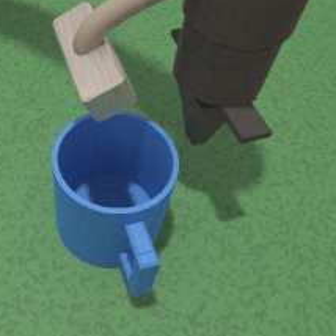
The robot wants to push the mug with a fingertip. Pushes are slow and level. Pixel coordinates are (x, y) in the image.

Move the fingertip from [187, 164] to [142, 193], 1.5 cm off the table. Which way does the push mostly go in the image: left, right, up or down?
left

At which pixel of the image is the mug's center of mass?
[113, 202]

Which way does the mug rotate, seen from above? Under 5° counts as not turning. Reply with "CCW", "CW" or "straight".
straight
